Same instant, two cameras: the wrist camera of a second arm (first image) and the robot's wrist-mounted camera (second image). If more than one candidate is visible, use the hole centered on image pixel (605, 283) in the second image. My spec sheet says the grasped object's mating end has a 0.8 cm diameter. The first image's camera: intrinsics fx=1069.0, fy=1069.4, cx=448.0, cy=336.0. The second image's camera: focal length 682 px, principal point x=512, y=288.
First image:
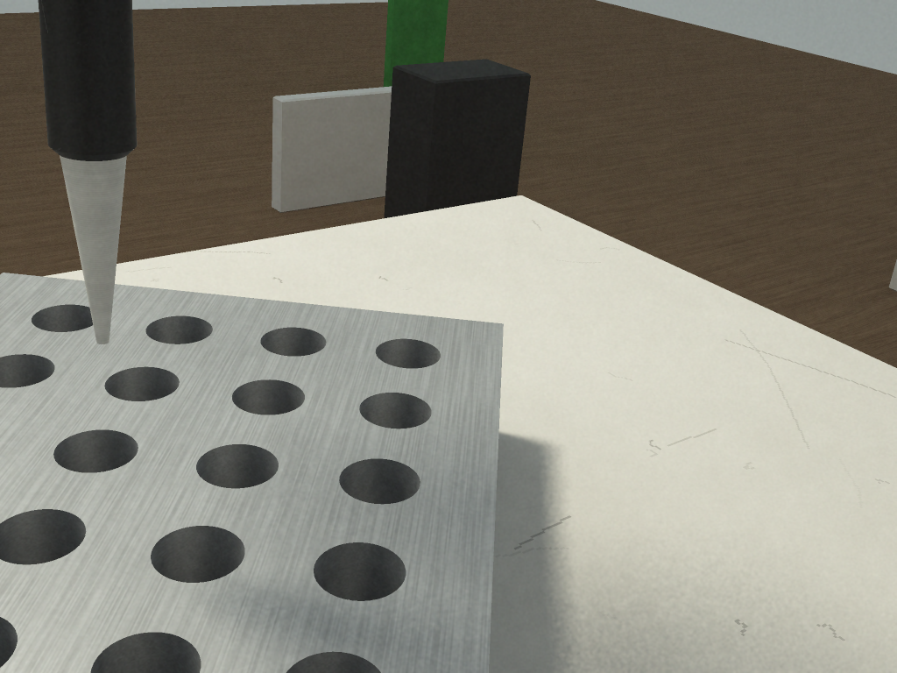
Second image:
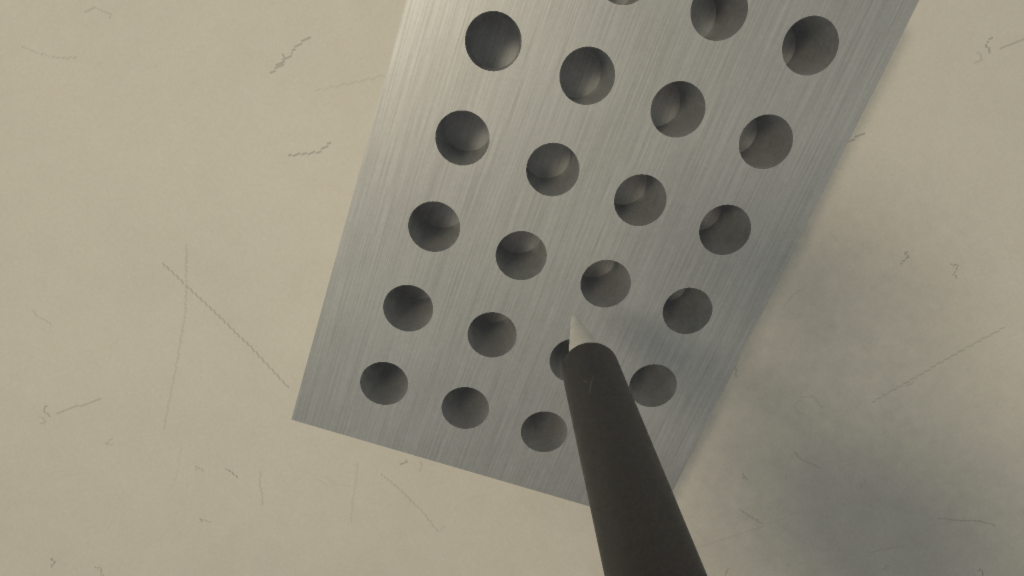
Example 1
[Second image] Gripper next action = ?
Shift the grasped object 9.8 mm right and 7.2 mm away from the camera. Then guide it straight in.
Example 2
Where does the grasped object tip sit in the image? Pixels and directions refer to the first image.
x=102, y=342
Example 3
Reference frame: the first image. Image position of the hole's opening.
x=198, y=553
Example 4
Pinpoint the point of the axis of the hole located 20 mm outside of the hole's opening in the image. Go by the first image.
x=195, y=437
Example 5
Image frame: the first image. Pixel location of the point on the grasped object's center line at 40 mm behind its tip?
x=87, y=35
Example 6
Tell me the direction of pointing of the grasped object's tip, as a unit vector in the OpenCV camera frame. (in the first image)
[-0.08, 0.91, 0.40]
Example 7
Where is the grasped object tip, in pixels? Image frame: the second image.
x=574, y=318
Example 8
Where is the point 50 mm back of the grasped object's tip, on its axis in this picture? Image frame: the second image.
x=609, y=432
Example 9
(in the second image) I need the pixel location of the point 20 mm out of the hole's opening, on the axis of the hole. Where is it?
x=617, y=310
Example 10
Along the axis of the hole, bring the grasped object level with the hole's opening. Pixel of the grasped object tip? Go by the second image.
x=562, y=271
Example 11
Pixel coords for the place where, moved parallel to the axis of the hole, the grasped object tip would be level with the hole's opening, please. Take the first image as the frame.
x=116, y=546
